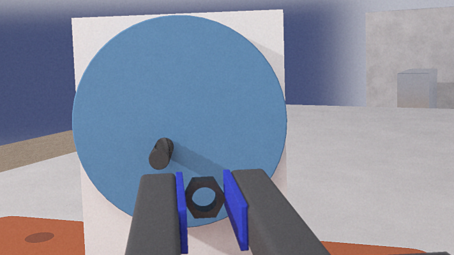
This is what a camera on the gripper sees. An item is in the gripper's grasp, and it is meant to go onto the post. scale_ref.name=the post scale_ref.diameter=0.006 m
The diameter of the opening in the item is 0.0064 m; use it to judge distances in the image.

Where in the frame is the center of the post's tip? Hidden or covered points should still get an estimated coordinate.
(158, 159)

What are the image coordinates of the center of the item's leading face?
(203, 194)

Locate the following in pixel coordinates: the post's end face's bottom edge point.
(158, 170)

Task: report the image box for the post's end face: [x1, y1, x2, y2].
[148, 149, 169, 170]

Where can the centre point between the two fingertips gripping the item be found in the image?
(203, 188)

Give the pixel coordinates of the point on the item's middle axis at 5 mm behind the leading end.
(204, 199)

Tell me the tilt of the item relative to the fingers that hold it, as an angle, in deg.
0.0°

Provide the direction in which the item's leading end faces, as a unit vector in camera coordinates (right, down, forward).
[-0.05, -0.08, 1.00]

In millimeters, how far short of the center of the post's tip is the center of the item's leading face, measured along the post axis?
Unclear when looking along the axis: about 0 to 11 mm. A side view would help.

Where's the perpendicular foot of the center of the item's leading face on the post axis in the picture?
(156, 165)

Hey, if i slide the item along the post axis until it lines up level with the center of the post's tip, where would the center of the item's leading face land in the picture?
(203, 186)

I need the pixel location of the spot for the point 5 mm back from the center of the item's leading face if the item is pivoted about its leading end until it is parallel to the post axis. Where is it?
(203, 199)

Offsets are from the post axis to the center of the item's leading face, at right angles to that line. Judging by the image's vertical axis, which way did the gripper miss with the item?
Down
